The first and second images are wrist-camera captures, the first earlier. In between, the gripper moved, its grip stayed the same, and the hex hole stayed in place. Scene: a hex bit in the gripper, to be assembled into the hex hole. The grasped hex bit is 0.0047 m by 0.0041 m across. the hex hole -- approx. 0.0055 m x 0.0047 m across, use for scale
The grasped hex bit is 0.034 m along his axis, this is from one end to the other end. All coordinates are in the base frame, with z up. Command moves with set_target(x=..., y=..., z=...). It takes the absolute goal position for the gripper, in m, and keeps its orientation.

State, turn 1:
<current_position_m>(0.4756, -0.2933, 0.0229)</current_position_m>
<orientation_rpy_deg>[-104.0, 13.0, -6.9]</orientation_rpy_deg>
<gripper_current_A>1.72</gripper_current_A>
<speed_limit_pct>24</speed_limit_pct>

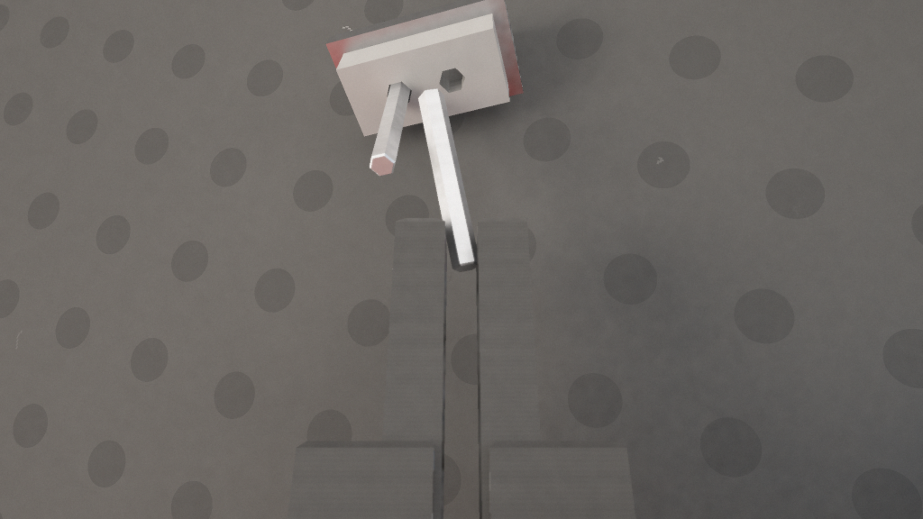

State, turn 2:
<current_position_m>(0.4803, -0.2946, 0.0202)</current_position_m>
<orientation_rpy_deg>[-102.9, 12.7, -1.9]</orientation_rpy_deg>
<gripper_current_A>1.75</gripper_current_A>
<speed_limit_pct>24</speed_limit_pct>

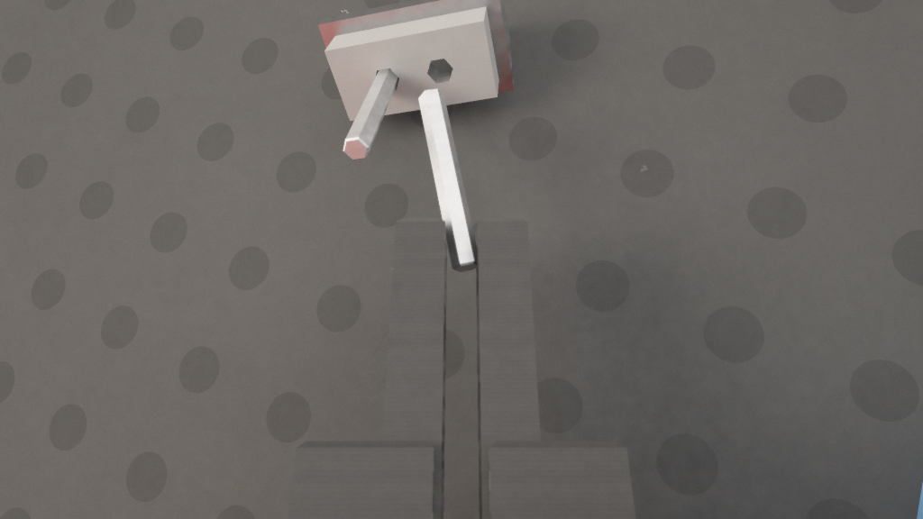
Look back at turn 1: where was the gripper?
(0.4756, -0.2933, 0.0229)
